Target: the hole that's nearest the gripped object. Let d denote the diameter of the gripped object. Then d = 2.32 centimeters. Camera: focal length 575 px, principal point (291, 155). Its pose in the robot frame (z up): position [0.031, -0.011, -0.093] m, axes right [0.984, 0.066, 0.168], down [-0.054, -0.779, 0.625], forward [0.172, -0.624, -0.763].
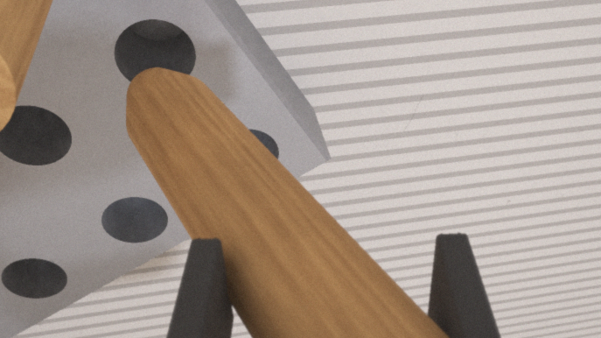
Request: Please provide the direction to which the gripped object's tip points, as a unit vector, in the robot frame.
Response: [-0.33, -0.11, -0.94]

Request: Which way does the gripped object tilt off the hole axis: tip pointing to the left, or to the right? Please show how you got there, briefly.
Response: Tip at (154, 94)
50 mm back along its center line: (231, 192)
If it were straight, that would be at (151, 228)
The difference has a component of 78.0 px to the right
At about 4.98 px/mm, that's 78.0 / 4.98 = 15.7 mm
Its back end leans asin(15.7 / 50) = 18° that way, so its tip points to the left
=> Left

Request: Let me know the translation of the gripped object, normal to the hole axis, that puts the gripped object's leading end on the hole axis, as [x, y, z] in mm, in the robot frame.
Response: [0.0, -0.1, 0.0]

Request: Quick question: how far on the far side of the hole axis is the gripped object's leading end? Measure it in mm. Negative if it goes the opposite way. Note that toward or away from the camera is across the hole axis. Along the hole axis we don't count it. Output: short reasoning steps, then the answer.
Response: Tip at (154, 94), hole at (155, 56)
Gap along the axis ≈ 20.8 mm
Pushed straight in, it lands at (155, 56)
Its miss has a component of 0.2 px nearer to the camera
Scale that way ≈ 2.99 px/mm
Offset = 0.2 / 2.99 = 0.1 mm
=> -0.1

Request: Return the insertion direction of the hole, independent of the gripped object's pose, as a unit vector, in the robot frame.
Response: [0.00, 0.00, -1.00]

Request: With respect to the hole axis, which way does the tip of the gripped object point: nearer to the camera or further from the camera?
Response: Further

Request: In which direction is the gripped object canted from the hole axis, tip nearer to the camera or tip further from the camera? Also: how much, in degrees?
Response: 9° further

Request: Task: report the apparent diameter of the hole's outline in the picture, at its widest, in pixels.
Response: 82

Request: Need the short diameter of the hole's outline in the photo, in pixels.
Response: 70

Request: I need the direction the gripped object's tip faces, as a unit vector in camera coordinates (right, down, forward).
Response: [-0.49, -0.48, 0.73]

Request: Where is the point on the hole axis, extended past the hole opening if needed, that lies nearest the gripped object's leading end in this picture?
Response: (154, 94)
